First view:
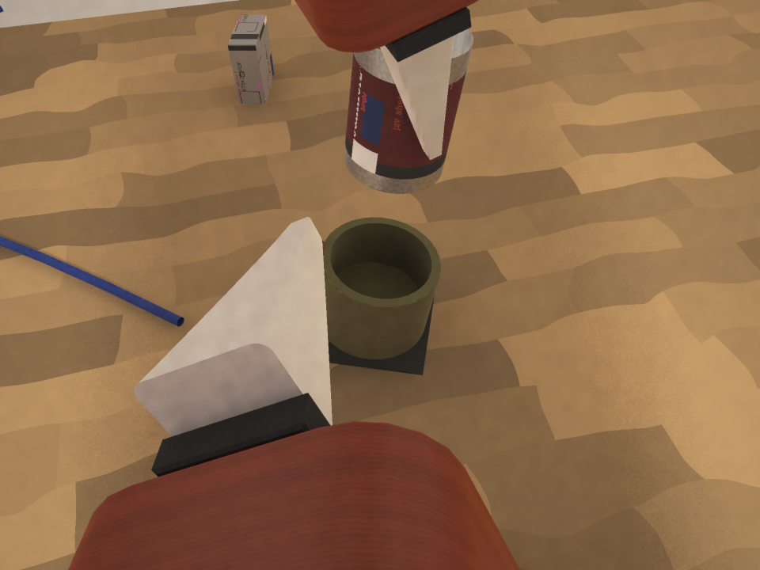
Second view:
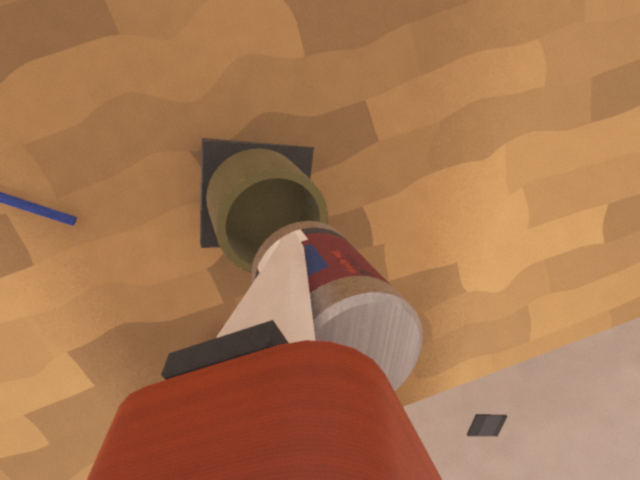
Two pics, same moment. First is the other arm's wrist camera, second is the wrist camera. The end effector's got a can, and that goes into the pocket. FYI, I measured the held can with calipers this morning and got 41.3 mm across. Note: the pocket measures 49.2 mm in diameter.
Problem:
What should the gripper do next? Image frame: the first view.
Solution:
Move the can 3.5 mm to the near side. Then slide it straight in.
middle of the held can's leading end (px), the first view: (393, 164)
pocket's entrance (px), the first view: (381, 259)
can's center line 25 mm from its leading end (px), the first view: (401, 112)
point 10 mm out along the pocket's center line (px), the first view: (383, 244)
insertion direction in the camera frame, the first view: [-0.12, 0.65, 0.75]
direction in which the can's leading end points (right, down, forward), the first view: [-0.12, 0.67, 0.74]
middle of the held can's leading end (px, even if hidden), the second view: (301, 267)
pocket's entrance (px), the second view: (274, 224)
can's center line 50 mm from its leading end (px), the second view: (348, 339)
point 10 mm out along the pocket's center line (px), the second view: (279, 232)
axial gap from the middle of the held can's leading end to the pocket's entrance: 53.9 mm
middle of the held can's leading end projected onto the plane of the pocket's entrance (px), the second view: (270, 218)
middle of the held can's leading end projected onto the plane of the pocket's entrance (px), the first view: (377, 253)
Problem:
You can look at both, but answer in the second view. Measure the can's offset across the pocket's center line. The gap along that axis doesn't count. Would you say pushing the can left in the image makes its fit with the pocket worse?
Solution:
Yes
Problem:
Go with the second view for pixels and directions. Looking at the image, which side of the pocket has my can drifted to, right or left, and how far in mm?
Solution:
Left, 1.8 mm
